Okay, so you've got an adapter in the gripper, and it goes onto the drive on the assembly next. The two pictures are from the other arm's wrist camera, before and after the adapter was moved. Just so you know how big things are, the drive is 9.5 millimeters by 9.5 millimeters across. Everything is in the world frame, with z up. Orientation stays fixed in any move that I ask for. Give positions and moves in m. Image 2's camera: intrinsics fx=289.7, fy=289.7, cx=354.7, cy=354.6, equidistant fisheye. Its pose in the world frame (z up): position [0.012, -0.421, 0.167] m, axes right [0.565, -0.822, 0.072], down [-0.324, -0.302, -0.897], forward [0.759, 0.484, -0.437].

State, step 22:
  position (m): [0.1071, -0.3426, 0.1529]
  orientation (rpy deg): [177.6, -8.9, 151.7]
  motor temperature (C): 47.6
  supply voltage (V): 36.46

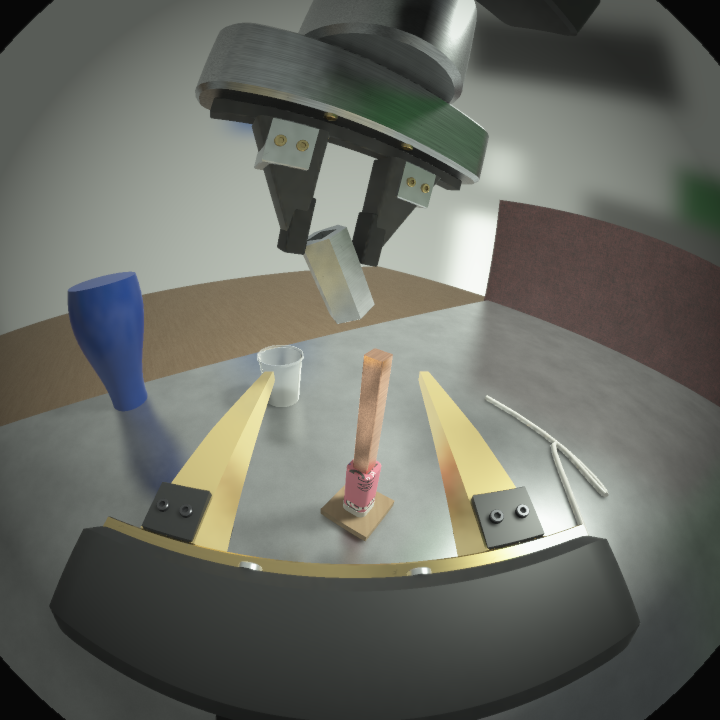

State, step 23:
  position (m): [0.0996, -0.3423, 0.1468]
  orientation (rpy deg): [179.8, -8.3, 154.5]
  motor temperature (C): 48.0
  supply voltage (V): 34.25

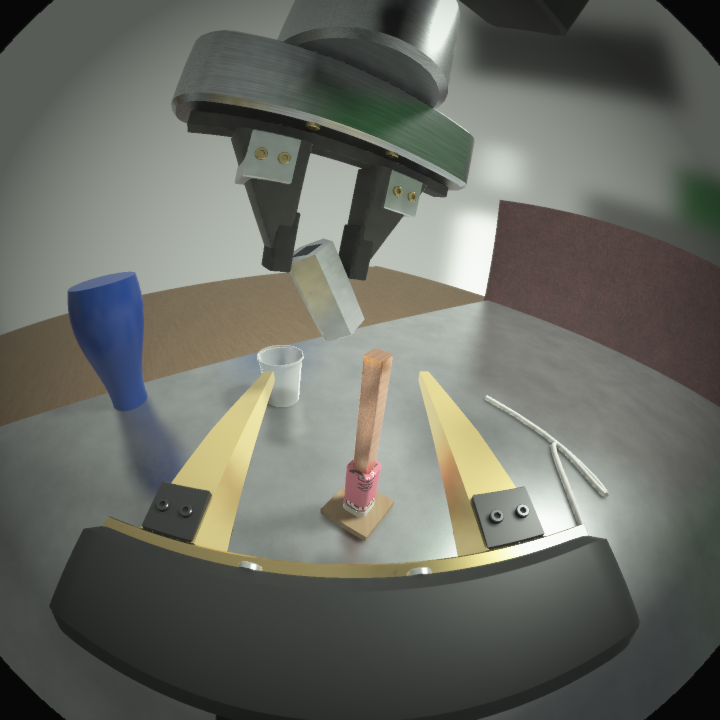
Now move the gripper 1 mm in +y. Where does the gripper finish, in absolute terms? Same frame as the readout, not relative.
[0.0996, -0.3413, 0.1468]
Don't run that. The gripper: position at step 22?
[0.1071, -0.3426, 0.1529]
